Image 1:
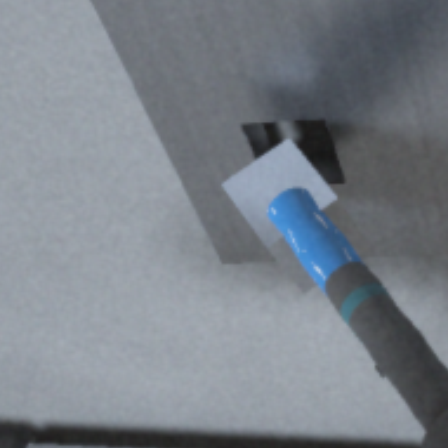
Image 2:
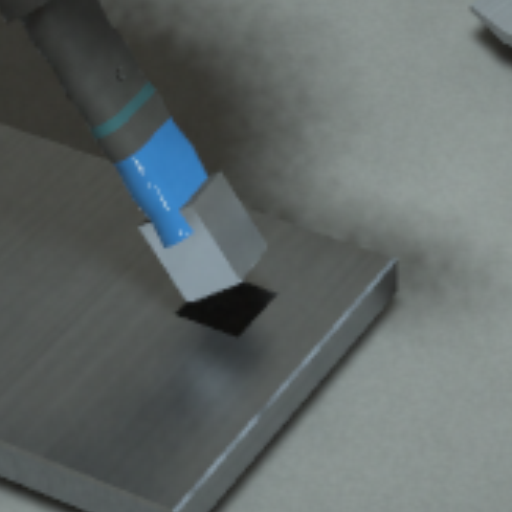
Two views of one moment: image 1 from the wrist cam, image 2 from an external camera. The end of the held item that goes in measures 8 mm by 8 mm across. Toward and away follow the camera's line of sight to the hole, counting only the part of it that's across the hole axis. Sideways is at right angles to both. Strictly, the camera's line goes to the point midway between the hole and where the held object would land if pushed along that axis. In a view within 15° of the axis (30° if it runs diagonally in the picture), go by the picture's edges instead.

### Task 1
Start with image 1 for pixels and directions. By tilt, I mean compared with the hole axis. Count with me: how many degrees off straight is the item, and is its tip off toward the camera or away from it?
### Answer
15.6 degrees, away from the camera.
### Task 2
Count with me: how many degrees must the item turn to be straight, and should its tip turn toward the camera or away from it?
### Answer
15.6 degrees, toward the camera.
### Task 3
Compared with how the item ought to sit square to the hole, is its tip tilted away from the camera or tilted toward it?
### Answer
Away from the camera
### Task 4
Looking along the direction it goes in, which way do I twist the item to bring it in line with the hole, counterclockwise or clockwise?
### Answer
Twist it 11.1° clockwise.
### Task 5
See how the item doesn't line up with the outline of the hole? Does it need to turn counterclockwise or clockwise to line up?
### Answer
clockwise
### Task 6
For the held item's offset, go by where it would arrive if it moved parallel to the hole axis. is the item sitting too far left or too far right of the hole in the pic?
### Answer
too far left
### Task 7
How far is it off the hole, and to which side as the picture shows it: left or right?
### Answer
1.4 mm to the left
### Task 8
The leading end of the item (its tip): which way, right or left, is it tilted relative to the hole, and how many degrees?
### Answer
Left, 31.2°
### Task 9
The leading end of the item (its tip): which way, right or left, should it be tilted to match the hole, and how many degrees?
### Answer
Right, 31.2°
